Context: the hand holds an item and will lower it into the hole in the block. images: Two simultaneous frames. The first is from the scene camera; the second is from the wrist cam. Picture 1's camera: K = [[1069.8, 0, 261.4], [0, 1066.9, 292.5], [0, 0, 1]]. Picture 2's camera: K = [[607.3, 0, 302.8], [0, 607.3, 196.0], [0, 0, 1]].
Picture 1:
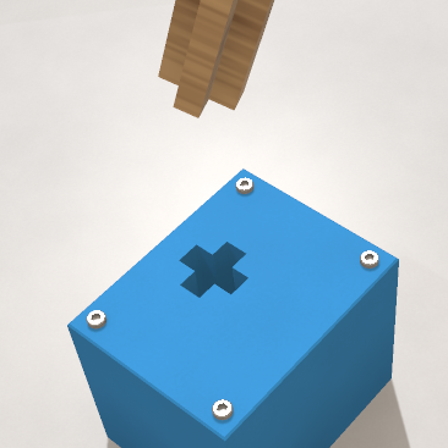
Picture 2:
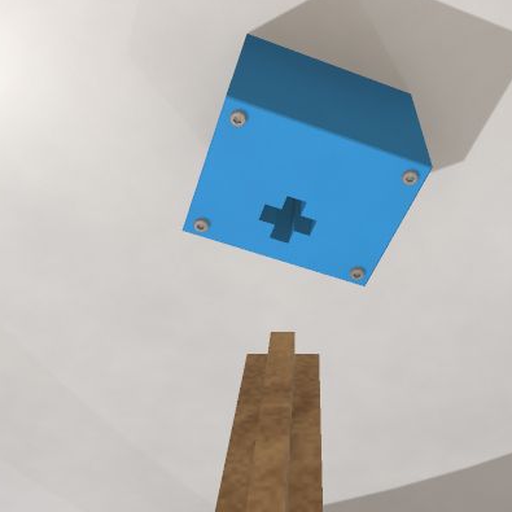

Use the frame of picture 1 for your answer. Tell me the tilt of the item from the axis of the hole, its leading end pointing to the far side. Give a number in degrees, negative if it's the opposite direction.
+10
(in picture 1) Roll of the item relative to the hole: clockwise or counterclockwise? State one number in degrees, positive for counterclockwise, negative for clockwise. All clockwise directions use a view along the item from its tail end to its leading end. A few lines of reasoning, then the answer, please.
Across its leading end, its midline runs from (163, 67) to (238, 101)
Matched to the hole, that would run from (171, 59) to (231, 110)
So it's rolled about 21° counterclockwise
Final answer: +21
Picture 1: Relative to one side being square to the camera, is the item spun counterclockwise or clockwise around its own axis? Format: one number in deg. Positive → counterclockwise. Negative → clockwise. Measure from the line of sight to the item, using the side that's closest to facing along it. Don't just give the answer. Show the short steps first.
Across its leading end, its midline runs from (163, 67) to (238, 101)
Square to the camera, that would run from (161, 72) to (240, 96)
So it's rolled about 10° clockwise
Final answer: -10
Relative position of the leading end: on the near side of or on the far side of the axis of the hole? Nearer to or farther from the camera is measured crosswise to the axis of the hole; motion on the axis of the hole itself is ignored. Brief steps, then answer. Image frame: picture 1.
Picture 1: leading end at (201, 84), hole at (213, 269)
Picture 2: leading end at (283, 364), hole at (287, 220)
Let g be the gap along the axis, d the offset away from picture 1's camera, and s the offset to the right in picture 1
s ≈ 3.6 mm
In picture 1 it looks 38.4 mm out along the axis: 0.63 g + 0.78 d - 0.01 s = 38.4
In picture 2 it looks 2.0 mm across the axis (right is positive): -0.84 d - 0.54 s = 2.0
Solving: g = 66.8 mm, d = -4.7 mm
Final answer: Near side
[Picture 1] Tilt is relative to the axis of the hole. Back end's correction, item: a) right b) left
b
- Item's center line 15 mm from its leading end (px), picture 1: (215, 35)
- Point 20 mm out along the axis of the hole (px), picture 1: (205, 218)
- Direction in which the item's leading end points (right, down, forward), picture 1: [-0.23, 0.48, 0.84]
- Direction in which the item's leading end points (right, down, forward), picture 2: [0.01, -0.25, 0.97]
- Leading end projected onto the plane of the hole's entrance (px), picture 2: (294, 207)
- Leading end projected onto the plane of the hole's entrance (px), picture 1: (229, 281)
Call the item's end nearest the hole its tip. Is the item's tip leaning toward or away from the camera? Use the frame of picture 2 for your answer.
It's leaning away from the camera.
